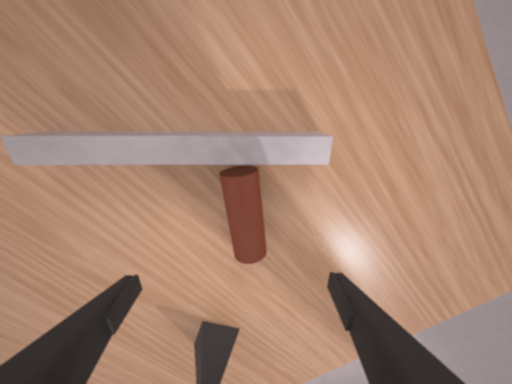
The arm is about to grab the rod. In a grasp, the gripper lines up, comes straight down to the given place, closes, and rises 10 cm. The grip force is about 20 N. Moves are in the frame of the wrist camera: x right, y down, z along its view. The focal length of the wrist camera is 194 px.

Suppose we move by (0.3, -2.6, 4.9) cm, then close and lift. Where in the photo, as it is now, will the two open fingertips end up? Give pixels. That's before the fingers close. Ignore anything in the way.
(182, 219) and (309, 218)

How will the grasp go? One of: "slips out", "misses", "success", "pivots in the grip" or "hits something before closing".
slips out
